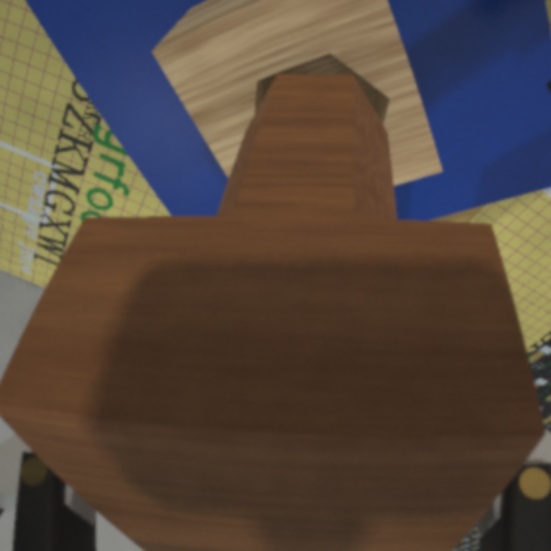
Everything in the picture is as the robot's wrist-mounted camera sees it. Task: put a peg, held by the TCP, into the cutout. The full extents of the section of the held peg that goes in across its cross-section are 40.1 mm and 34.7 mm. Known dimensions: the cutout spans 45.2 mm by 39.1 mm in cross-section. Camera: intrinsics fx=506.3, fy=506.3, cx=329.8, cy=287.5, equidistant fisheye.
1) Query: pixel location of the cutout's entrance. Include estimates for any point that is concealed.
(318, 121)
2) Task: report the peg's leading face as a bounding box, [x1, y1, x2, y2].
[249, 74, 383, 182]
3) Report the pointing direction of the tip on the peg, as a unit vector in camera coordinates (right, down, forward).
[0.04, -0.72, 0.69]
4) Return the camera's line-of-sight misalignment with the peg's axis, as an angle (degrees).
29 deg
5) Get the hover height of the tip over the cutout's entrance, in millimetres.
11.9 mm
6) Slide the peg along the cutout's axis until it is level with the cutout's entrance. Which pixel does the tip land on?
(317, 112)
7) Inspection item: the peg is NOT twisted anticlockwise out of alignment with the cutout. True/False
True
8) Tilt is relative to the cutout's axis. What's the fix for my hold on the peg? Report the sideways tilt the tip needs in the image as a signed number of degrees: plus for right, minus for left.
-2°
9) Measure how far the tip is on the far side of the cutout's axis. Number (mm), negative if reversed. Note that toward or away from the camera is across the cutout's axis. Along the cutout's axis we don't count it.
-3.2
